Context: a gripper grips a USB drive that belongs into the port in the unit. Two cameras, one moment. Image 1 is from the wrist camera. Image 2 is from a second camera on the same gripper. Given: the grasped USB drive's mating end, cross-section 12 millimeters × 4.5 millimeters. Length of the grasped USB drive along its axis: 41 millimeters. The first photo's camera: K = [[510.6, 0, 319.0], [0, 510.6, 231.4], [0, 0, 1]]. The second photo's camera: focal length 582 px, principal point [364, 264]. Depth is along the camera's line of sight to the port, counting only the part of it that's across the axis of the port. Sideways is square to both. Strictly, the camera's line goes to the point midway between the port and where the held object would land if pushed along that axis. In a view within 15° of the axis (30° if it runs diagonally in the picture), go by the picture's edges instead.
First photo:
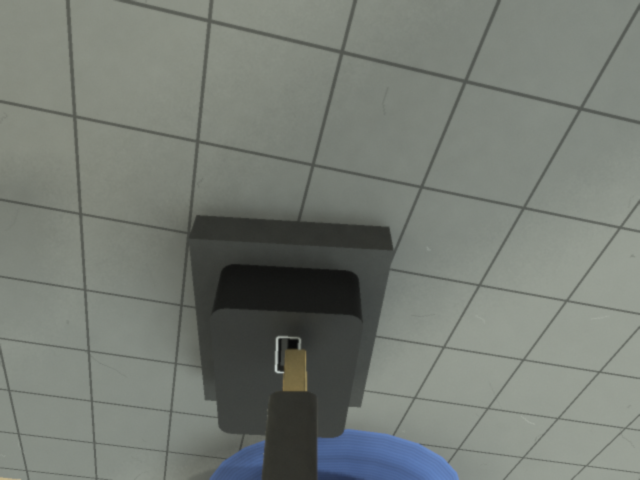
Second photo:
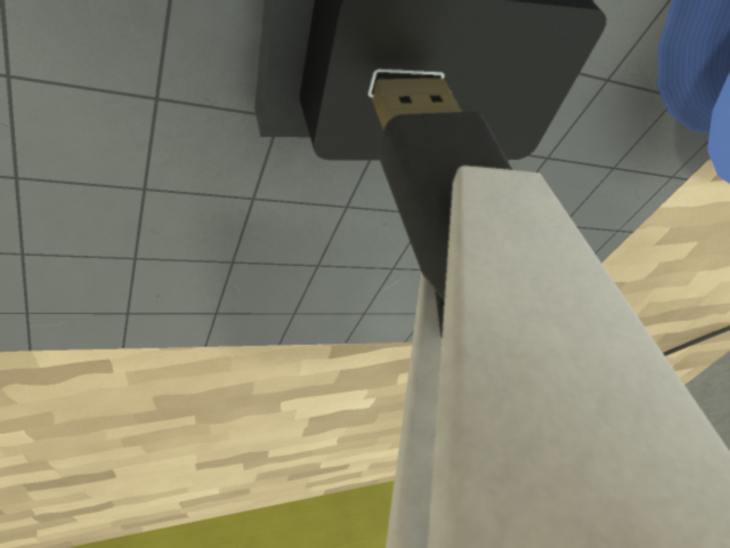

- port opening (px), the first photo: [287, 355]
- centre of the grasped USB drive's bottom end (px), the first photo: [296, 366]
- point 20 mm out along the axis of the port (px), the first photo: [282, 433]
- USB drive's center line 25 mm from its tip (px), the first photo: [291, 474]
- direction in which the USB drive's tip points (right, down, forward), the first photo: [0.00, -0.60, 0.80]
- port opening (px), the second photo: [406, 84]
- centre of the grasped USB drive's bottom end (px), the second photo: [407, 89]
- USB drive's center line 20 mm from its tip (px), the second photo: [446, 172]
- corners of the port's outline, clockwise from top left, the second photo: [376, 71], [442, 74], [433, 97], [370, 94]
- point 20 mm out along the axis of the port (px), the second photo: [442, 162]
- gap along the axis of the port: 4.3 mm
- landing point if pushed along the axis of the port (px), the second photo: [400, 74]
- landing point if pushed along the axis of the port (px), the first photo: [296, 351]
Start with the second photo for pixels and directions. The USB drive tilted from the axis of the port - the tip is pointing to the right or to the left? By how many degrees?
0°
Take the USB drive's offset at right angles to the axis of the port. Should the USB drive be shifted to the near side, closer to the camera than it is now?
No
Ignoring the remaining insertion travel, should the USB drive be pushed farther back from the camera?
Yes.
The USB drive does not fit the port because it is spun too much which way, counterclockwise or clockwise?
counterclockwise
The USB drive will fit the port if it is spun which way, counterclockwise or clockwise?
clockwise
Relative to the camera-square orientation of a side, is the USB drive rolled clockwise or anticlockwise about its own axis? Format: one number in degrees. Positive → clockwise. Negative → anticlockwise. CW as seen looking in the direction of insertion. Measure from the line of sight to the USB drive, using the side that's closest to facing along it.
32
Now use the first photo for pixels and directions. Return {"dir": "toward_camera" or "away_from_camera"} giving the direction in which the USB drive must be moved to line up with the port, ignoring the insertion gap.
{"dir": "away_from_camera"}
